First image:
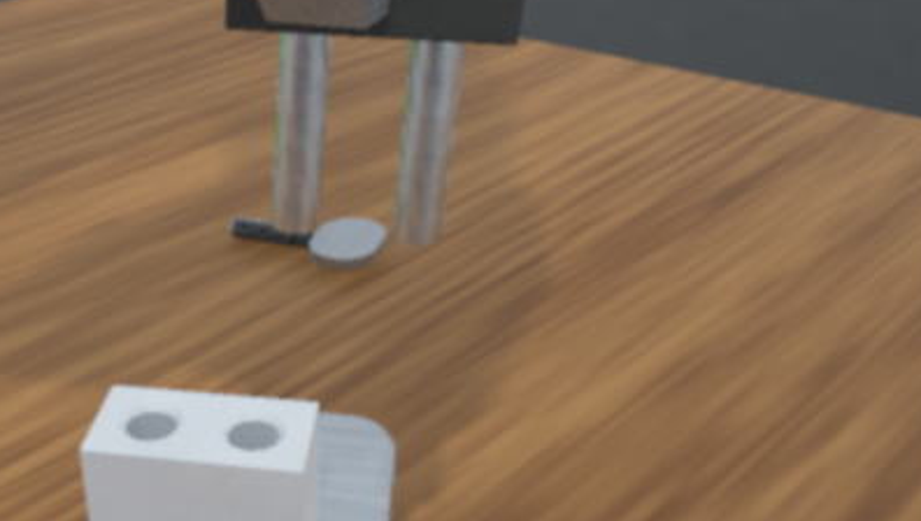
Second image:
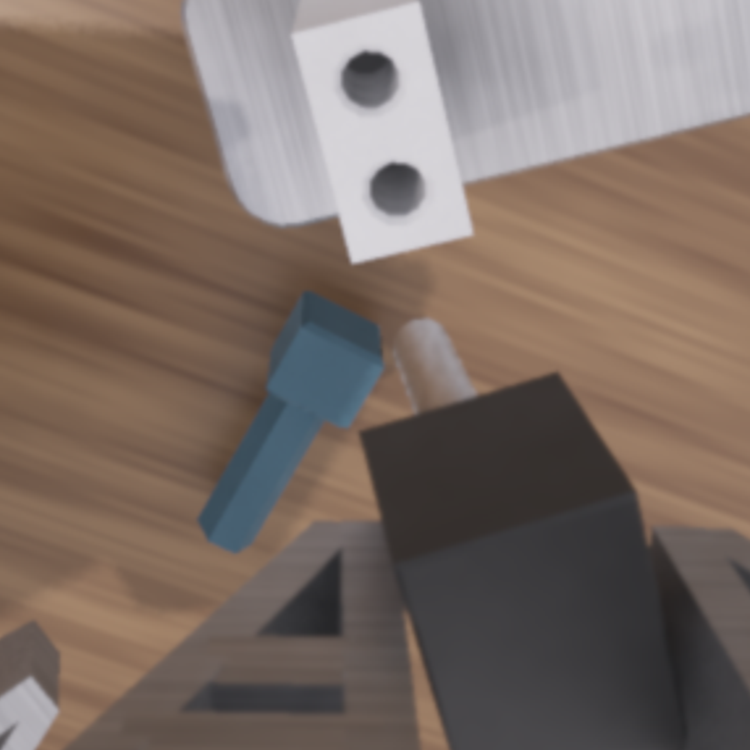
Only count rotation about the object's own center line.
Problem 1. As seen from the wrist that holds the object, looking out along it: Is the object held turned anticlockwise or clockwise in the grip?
Anticlockwise
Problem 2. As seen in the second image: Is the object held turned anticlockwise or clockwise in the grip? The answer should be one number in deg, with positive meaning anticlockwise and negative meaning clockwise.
16.4
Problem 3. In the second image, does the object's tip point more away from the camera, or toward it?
Away
